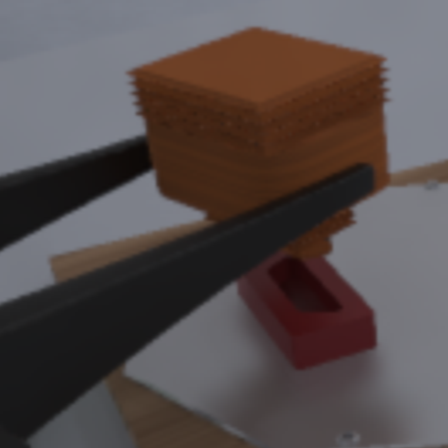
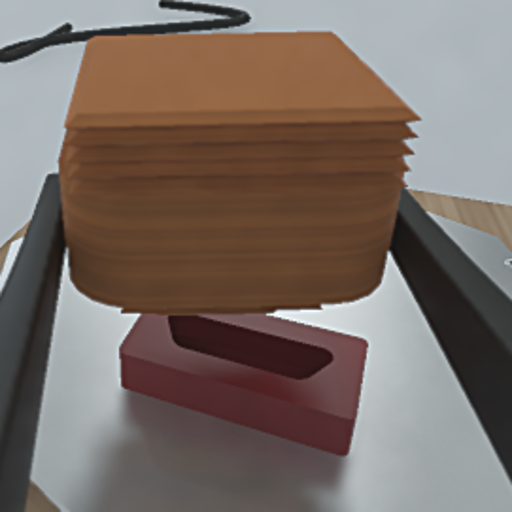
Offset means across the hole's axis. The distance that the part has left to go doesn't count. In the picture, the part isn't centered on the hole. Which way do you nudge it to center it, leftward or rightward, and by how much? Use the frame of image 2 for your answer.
Rightward, 6.0 mm
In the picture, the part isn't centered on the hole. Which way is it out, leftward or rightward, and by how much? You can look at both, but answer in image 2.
Leftward, 6.0 mm
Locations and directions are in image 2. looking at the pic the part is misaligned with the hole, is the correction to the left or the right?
to the right
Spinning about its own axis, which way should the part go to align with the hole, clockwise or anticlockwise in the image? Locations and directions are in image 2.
It should go clockwise.
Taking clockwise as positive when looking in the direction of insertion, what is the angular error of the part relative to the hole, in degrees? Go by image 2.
-23°
